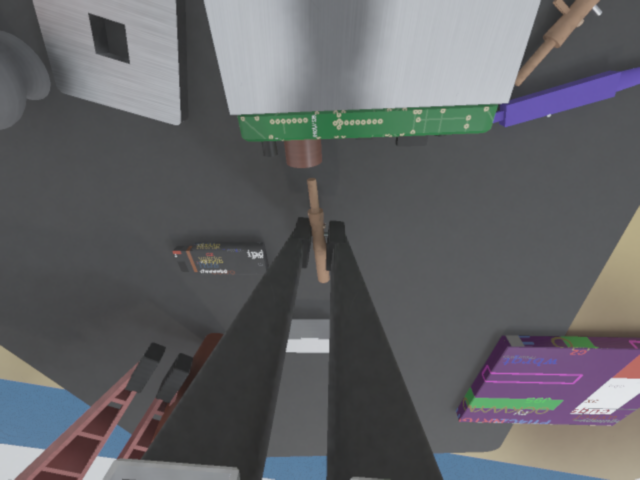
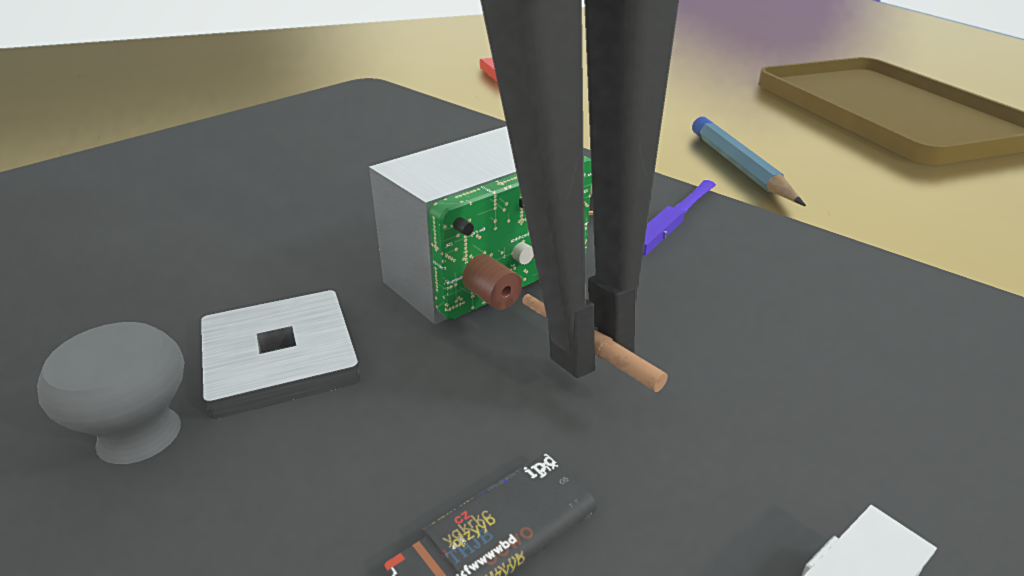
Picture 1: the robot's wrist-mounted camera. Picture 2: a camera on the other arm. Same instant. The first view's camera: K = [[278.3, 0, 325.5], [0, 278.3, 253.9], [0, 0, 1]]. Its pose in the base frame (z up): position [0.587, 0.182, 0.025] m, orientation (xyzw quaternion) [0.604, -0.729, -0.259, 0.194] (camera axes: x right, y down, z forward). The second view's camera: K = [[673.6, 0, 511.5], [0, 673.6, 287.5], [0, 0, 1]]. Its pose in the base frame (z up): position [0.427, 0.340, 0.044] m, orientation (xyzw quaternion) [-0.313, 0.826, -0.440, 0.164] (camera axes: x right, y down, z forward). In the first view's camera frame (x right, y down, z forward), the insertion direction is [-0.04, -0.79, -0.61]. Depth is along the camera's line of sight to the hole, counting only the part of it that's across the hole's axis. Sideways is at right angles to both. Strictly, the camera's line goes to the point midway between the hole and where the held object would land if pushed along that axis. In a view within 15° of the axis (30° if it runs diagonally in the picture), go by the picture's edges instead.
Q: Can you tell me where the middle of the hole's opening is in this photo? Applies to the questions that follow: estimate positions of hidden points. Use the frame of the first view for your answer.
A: (304,161)
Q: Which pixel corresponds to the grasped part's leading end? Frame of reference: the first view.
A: (311,179)
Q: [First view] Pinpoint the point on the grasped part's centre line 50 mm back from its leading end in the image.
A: (322,271)
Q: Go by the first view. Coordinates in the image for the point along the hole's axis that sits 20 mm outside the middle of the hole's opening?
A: (308,207)
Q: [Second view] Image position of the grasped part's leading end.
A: (526,298)
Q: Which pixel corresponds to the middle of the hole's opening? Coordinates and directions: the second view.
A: (506,291)
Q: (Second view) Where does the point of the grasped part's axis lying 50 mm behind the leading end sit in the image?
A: (645,373)
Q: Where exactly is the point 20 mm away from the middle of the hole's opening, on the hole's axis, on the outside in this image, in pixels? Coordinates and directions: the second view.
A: (546,318)
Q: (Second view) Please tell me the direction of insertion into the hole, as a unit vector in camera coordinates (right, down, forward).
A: [-0.64, -0.43, 0.64]
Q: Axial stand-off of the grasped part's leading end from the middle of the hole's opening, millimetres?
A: 7.5 mm
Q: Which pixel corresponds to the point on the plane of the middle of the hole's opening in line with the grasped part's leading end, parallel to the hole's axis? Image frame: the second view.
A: (511,289)
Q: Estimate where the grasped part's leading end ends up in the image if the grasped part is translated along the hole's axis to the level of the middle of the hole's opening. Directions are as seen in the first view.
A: (310,161)
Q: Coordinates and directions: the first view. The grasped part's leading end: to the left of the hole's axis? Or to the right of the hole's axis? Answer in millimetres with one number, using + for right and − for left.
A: 2.2
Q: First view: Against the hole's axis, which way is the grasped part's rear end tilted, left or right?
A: Right
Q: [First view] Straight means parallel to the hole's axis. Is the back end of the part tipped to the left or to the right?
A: right
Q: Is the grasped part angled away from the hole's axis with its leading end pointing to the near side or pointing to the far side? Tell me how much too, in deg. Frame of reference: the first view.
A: 0°
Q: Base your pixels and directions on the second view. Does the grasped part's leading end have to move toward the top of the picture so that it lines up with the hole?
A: No
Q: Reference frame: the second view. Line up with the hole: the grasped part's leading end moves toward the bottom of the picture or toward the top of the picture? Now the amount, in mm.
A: Down, 1.7 mm
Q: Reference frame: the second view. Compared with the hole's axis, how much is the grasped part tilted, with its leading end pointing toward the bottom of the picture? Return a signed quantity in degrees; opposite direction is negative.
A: 2
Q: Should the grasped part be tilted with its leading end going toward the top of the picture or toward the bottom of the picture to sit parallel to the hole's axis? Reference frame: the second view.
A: Up
